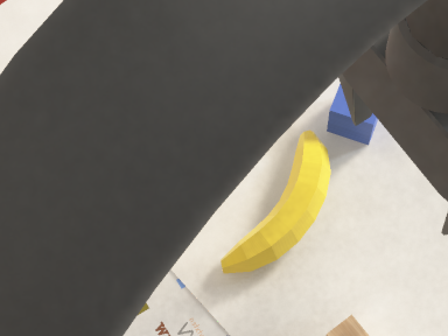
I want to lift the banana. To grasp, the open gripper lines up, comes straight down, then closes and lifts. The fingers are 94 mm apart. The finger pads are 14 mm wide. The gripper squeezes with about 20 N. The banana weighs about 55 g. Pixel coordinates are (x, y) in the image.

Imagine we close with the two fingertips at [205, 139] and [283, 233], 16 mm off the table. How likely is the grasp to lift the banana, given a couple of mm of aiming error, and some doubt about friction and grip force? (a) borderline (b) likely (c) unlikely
c
